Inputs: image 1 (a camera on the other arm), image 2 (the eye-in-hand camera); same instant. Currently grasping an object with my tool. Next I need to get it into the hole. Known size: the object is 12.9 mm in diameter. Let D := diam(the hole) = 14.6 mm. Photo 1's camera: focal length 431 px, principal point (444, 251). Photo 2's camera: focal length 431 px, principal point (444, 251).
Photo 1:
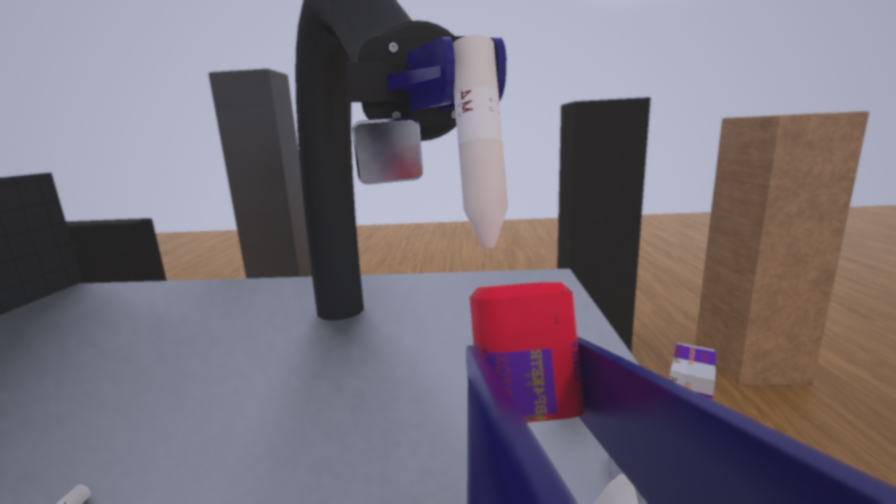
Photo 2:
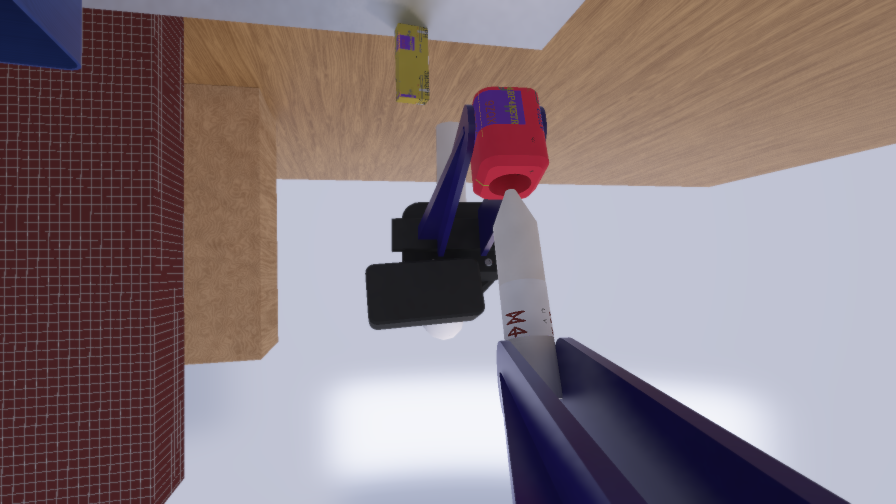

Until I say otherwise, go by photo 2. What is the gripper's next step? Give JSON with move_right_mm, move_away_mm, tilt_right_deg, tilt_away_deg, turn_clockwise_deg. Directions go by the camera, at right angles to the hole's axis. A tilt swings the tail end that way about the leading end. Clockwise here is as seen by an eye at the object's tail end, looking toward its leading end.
{"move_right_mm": 0.0, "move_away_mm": 14.7, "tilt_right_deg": 0, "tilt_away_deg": 0, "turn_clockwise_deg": 0}
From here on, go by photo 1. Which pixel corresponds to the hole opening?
(517, 284)
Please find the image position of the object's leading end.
(489, 248)
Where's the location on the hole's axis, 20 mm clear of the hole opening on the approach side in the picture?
(510, 206)
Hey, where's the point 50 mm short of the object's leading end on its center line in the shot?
(474, 79)
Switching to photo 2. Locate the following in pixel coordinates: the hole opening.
(509, 185)
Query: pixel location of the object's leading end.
(510, 191)
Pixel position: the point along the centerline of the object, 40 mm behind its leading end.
(526, 321)
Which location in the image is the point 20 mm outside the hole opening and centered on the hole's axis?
(516, 238)
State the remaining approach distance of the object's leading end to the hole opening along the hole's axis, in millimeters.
10.8 mm
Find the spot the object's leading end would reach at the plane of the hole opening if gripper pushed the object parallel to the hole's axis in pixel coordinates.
(506, 161)
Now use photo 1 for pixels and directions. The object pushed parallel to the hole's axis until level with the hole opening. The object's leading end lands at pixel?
(492, 285)
